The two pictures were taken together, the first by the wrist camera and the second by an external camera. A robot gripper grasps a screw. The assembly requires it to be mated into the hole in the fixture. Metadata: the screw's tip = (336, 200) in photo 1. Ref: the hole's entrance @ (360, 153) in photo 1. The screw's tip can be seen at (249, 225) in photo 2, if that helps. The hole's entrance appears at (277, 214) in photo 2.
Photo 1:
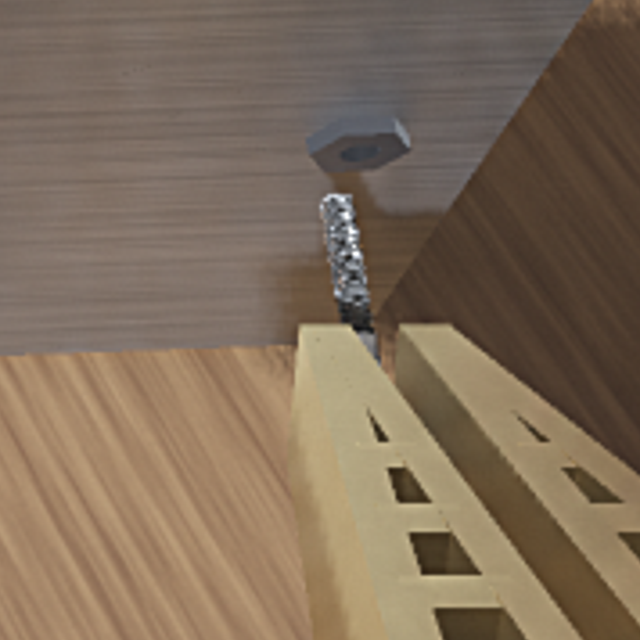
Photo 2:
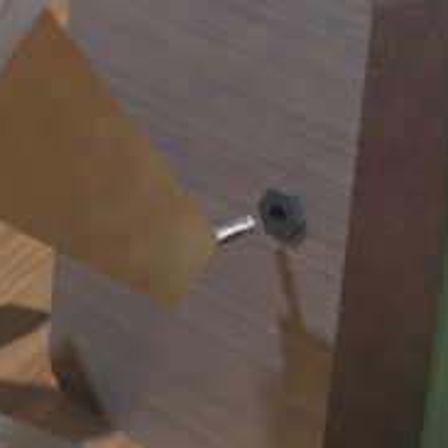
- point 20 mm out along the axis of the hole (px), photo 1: (401, 361)
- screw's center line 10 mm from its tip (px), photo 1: (353, 303)
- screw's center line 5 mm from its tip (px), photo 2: (228, 233)
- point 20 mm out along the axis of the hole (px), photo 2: (191, 247)
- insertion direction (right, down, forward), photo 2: [0.70, -0.17, 0.69]
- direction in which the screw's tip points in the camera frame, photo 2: [0.71, -0.16, 0.69]
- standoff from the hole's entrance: 3.9 mm
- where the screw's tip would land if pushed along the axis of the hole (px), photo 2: (265, 219)
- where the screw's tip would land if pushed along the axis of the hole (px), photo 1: (328, 162)
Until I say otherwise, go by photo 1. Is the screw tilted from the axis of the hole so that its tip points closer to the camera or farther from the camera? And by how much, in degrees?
farther, 1°
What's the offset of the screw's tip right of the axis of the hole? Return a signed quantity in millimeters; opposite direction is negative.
-2.9
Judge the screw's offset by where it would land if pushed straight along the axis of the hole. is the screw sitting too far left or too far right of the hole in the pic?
too far left
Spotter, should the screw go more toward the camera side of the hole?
Yes
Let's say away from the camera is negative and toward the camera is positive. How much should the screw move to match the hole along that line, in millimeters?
+1.0 mm
